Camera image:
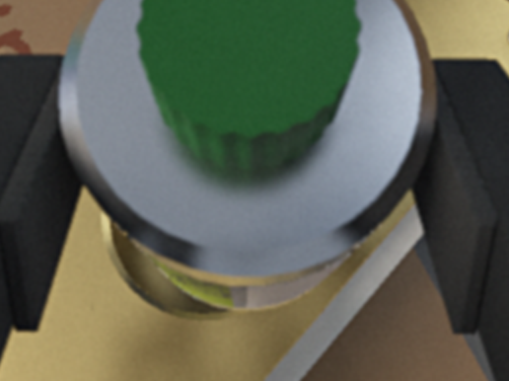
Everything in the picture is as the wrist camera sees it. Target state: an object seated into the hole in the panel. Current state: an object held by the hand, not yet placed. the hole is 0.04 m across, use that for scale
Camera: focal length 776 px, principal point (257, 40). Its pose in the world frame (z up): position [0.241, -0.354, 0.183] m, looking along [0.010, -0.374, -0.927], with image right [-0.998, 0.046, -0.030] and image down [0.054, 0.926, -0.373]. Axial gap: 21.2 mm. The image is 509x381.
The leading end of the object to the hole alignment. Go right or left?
left
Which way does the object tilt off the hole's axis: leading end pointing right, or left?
left
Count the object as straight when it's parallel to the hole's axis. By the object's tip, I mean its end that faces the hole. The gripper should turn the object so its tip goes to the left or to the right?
So the tip goes to the right.
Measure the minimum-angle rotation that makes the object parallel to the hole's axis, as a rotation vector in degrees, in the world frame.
[0, 3, 0]
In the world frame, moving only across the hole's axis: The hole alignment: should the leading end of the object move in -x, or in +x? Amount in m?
+x, 0.0086 m
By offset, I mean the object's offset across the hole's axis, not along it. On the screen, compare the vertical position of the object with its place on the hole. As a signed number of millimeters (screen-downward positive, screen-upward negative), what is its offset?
+1.9 mm
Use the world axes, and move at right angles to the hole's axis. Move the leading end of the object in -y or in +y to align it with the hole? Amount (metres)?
-y, 0.0023 m
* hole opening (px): (208, 207)
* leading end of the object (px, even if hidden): (247, 196)
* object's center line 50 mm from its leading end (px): (248, 112)
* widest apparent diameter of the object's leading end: 195 px
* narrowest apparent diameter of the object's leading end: 193 px
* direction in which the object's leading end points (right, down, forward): [-0.01, 0.38, 0.93]
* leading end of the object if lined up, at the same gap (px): (197, 185)
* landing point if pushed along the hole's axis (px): (251, 216)
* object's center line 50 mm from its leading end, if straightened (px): (228, 113)
